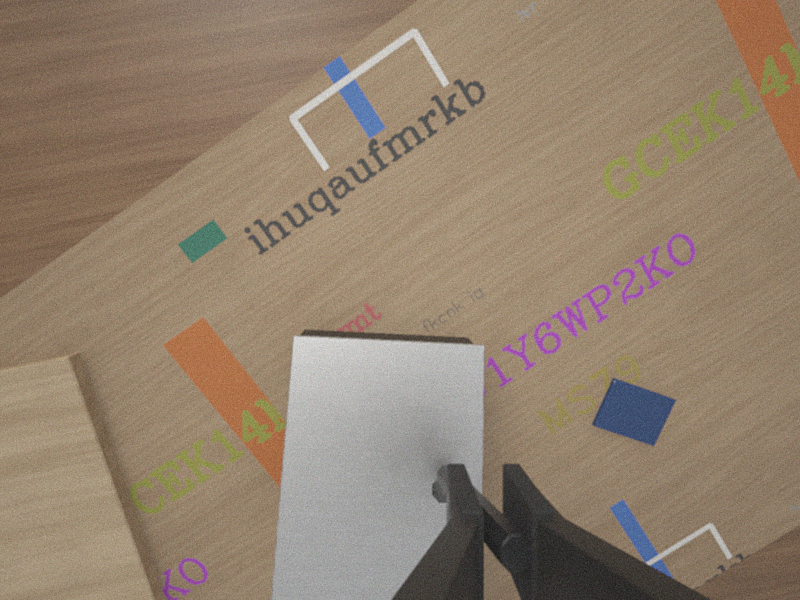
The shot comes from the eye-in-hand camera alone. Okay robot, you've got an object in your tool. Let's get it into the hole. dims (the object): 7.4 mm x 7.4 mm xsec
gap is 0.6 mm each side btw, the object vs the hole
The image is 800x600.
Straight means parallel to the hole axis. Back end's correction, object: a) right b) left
b
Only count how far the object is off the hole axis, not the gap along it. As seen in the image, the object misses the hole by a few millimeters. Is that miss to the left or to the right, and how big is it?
To the right, 1 mm
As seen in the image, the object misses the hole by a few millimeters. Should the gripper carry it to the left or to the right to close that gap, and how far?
To the left, 1 mm
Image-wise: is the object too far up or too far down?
Too far up
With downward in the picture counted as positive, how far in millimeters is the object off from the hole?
-5 mm
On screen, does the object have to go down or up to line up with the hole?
Down
